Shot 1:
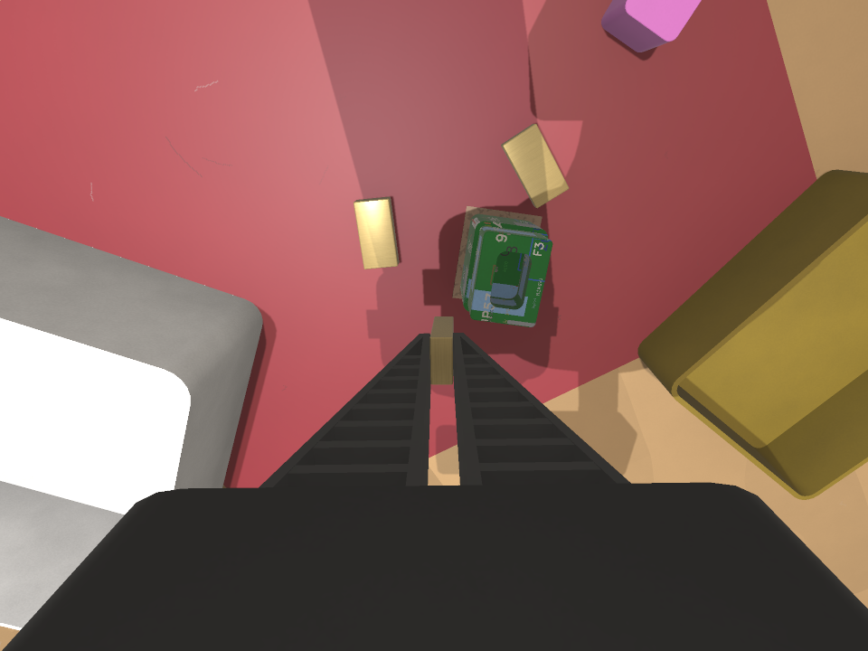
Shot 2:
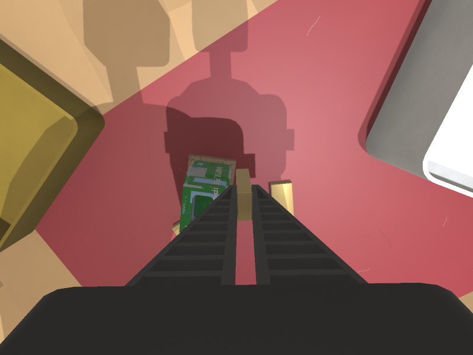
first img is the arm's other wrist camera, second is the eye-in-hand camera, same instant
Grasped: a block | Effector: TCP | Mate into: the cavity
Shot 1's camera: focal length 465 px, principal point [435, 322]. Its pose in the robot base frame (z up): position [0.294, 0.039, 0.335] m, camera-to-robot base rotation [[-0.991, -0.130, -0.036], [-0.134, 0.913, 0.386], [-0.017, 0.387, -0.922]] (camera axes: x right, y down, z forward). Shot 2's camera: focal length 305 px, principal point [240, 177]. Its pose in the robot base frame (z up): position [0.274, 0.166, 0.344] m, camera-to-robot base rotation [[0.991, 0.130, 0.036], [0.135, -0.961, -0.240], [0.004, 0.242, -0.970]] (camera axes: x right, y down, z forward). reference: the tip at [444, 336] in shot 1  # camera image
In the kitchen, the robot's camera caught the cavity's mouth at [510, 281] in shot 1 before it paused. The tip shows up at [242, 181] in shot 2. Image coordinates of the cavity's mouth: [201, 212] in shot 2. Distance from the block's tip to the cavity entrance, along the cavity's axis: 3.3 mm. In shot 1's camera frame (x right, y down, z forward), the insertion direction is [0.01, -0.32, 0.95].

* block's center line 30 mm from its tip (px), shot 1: [441, 358]
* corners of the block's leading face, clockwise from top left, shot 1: [434, 316], [453, 316], [453, 356], [435, 356]
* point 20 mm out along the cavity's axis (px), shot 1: [518, 293]
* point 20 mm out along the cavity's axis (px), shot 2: [197, 226]
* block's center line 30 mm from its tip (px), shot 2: [244, 204]
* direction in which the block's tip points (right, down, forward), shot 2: [-0.03, -0.40, 0.92]
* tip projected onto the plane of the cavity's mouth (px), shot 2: [242, 179]
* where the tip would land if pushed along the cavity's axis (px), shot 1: [444, 333]
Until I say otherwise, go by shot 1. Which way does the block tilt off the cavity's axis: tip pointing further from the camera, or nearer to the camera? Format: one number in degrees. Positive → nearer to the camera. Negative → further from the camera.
-6
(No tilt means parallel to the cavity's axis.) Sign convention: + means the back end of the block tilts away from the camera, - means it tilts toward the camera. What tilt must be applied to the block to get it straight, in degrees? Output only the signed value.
+6
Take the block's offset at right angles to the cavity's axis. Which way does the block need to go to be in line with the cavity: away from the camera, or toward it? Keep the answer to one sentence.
It needs to go toward the camera.
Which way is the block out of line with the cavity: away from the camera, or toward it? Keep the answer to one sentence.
It is out of line away from the camera.
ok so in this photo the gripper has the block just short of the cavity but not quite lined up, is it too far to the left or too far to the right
too far to the left
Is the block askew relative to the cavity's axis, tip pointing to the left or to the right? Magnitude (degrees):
right, 1 deg
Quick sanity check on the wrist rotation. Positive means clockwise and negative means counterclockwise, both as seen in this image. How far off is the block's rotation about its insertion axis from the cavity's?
-9°
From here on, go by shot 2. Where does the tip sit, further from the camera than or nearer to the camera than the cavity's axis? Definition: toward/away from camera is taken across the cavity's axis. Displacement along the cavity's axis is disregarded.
nearer
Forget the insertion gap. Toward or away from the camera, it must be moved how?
Away from the camera
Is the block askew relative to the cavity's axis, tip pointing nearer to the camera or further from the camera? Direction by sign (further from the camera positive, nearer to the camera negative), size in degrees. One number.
-5
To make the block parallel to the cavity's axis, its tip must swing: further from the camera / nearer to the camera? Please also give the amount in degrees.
further, 5 deg
